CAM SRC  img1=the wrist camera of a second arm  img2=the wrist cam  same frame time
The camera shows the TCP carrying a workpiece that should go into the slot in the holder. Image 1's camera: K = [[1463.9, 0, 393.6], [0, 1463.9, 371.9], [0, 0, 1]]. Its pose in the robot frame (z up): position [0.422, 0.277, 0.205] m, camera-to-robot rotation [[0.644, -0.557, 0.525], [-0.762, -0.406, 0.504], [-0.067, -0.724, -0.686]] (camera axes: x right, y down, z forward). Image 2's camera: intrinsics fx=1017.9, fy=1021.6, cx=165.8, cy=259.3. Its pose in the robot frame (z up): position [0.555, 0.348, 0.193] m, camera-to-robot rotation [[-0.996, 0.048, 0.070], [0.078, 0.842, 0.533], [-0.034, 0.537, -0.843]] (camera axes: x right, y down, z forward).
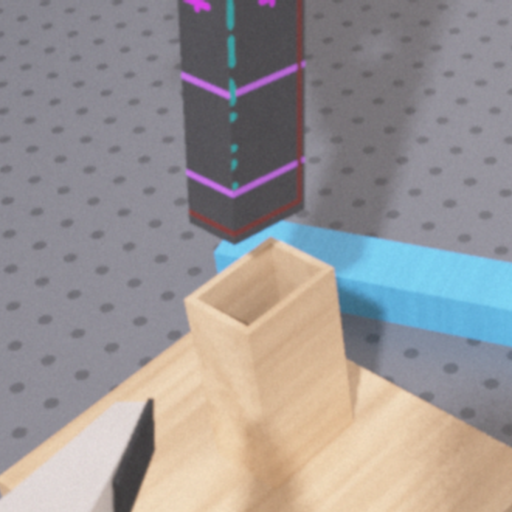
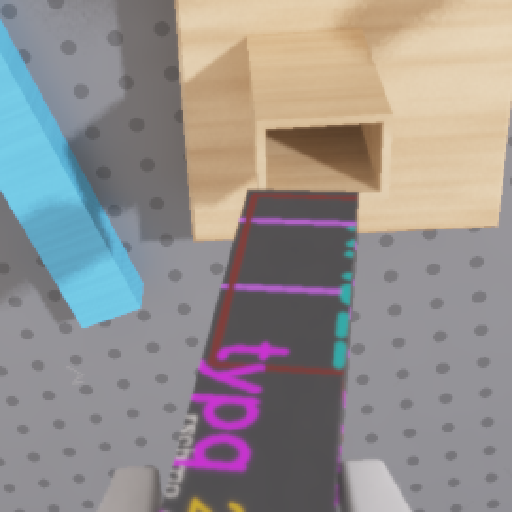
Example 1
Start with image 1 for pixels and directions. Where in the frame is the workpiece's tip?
[247, 217]
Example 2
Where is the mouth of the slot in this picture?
[259, 283]
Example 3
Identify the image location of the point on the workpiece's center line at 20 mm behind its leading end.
[244, 104]
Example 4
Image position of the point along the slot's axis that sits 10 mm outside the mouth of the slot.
[251, 235]
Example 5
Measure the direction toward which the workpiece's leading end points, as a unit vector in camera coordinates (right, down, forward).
[-0.04, 0.81, 0.59]
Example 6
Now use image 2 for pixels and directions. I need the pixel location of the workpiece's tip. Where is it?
[303, 219]
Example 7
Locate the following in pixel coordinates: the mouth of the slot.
[323, 161]
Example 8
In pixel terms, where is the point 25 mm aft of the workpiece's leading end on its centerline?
[286, 318]
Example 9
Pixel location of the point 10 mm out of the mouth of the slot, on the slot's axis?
[330, 192]
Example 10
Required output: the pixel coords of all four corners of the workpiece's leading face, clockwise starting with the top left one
[250, 189], [356, 192], [354, 248], [252, 244]
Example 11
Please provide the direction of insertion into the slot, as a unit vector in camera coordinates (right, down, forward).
[0.03, -0.54, 0.84]
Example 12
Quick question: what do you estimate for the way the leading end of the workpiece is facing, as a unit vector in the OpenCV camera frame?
[0.20, -0.54, 0.82]
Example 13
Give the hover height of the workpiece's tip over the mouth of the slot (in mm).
9
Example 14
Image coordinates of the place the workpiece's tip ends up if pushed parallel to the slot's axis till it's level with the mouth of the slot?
[298, 190]
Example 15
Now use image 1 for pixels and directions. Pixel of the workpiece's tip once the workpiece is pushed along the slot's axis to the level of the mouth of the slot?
[255, 260]
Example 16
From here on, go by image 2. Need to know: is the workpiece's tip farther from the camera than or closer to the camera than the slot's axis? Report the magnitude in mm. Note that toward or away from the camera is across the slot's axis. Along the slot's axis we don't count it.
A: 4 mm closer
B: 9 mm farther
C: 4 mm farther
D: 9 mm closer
C
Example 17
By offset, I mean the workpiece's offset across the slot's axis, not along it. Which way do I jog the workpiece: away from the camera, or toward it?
toward
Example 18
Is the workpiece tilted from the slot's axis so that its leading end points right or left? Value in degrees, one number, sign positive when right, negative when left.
+9
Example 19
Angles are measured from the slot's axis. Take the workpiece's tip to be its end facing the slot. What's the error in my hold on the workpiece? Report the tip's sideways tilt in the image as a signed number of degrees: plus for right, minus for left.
9°
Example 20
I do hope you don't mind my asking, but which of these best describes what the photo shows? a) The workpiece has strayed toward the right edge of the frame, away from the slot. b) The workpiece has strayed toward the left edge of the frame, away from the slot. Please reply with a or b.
b
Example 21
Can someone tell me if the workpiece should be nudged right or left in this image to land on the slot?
It should be nudged right.
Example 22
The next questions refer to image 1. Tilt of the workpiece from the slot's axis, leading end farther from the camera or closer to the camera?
Closer
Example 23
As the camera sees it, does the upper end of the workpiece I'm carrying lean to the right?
Yes
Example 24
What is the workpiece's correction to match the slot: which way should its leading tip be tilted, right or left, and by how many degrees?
Right, 7 degrees
